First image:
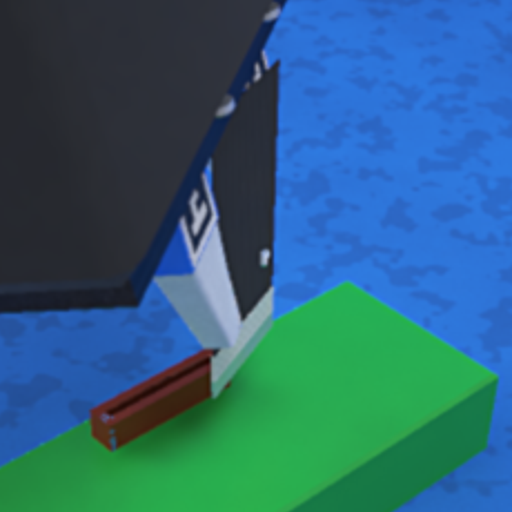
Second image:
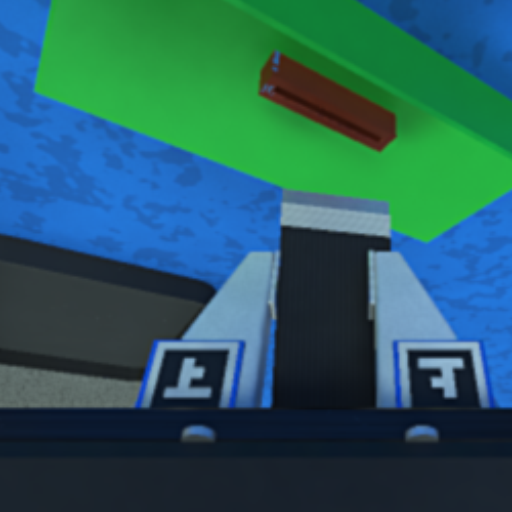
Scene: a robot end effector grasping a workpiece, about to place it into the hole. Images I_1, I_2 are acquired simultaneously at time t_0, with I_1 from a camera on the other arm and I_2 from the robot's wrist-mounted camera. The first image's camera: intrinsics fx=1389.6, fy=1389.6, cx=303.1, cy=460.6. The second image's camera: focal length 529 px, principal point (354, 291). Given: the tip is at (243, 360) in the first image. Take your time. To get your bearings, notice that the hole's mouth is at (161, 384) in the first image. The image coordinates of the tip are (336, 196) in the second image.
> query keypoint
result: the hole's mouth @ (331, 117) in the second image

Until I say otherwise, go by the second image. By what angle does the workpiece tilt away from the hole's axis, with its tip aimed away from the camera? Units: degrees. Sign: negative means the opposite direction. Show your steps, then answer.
If it were straight, the workpiece would be seen about 54° from end-on
It's seen about 54° from end-on
Its rear end leans 54 - 54 = 0°
Answer: 0

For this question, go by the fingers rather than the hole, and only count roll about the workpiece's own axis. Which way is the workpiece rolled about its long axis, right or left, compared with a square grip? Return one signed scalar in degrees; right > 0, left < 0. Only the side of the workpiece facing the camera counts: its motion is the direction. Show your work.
Across its tip, its midline runs from (284, 189) to (386, 202)
Square in the fingers, that would run from (284, 196) to (388, 195)
So it's rolled about 13° right
Answer: +13

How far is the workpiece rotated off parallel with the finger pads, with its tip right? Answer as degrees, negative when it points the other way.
-1

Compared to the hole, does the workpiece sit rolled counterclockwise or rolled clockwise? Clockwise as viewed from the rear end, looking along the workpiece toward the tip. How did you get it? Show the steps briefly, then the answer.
Across its tip, its midline runs from (284, 189) to (386, 202)
Matched to the hole, that would run from (291, 177) to (378, 212)
So it's rolled about 22° counterclockwise
Answer: counterclockwise

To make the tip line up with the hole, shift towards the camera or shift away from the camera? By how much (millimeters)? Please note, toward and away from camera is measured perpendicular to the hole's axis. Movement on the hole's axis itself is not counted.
16.8 mm towards

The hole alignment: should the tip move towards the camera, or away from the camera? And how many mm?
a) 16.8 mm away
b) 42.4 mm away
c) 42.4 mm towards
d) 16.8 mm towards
d

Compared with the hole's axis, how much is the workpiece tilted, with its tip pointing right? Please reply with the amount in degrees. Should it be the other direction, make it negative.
0
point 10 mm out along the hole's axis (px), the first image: (160, 346)
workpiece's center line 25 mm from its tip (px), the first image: (244, 256)
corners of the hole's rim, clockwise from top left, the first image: (105, 410), (209, 355), (215, 359), (111, 415)
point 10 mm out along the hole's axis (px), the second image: (330, 153)
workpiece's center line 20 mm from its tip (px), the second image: (336, 269)
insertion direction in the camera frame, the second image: [-0.01, -0.90, 0.43]
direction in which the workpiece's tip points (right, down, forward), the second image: [-0.01, -0.90, 0.43]
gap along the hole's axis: 9.0 mm
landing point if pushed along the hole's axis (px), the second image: (337, 166)
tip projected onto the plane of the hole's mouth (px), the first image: (242, 395)

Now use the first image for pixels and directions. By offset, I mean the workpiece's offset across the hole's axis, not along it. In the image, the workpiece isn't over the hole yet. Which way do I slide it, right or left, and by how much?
Left, 16.5 mm

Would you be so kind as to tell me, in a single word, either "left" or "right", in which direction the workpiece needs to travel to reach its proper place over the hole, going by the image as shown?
left
